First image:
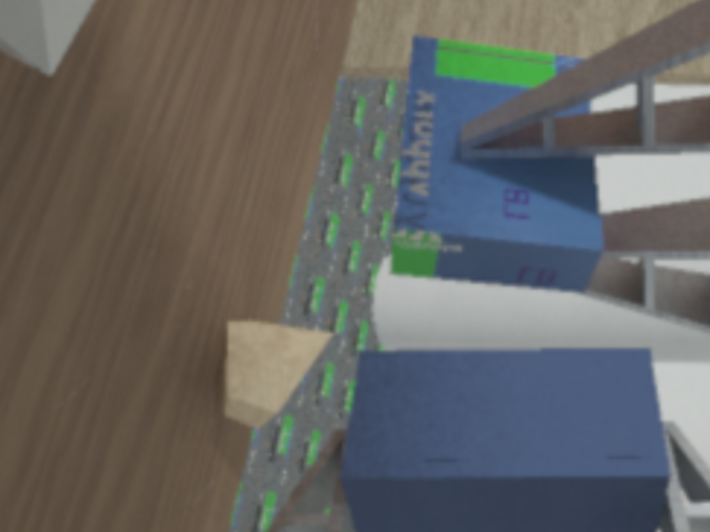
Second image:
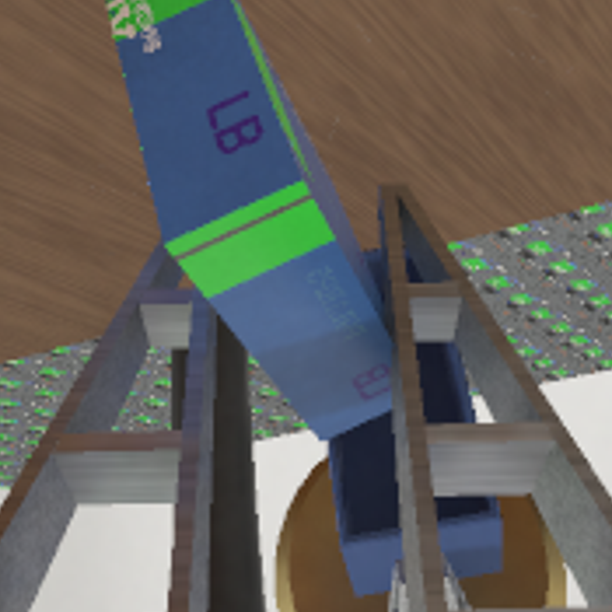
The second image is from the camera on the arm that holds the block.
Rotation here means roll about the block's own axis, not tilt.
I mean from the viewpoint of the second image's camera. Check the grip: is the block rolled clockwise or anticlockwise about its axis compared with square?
anticlockwise

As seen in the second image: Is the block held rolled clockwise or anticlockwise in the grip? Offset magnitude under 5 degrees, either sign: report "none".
anticlockwise
